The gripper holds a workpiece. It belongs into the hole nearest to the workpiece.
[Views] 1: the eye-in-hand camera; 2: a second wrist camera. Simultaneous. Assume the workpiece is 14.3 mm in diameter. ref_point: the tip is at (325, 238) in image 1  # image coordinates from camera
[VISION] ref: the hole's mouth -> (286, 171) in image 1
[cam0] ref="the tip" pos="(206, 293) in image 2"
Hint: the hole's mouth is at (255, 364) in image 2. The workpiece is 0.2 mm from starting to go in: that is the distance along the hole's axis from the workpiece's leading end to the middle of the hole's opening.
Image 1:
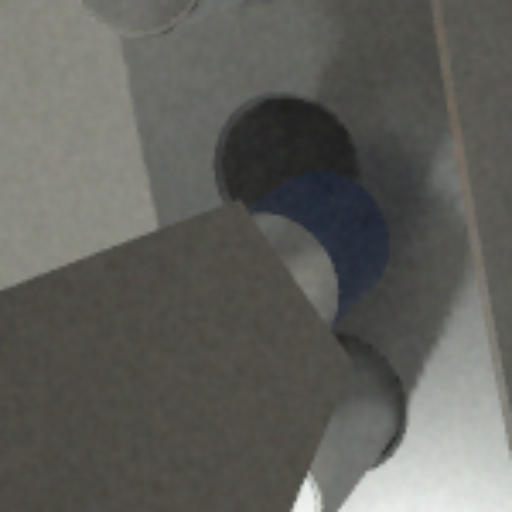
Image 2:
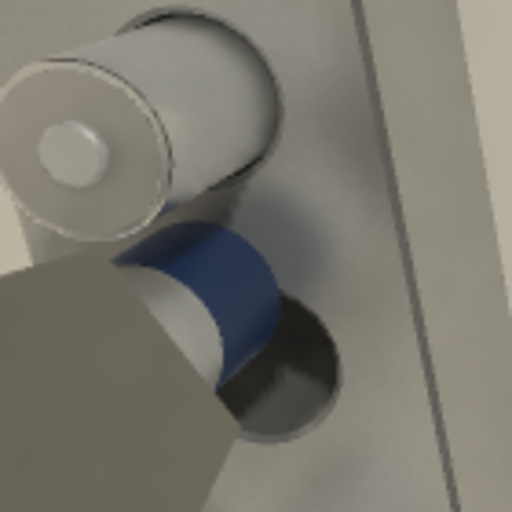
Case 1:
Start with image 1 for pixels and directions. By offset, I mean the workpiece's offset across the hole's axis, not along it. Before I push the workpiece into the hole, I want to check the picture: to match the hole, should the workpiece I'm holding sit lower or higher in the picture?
higher
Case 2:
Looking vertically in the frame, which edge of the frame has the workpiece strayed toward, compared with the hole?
The bottom edge
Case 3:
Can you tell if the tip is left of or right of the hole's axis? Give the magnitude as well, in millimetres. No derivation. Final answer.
3.6 mm right
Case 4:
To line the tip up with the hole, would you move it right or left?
left
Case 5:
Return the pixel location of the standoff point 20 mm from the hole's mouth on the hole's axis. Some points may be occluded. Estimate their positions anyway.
(204, 229)
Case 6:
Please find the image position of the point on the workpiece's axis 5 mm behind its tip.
(308, 253)
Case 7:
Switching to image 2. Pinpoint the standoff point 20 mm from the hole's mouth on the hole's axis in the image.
(173, 441)
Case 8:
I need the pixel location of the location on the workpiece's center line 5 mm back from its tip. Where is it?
(185, 309)
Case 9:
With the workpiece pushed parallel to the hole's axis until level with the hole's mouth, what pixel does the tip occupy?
(206, 293)
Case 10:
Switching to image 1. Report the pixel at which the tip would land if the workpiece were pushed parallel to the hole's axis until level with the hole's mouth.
(326, 238)
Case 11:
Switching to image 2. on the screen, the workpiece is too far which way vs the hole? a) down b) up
b
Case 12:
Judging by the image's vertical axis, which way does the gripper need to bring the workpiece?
Down
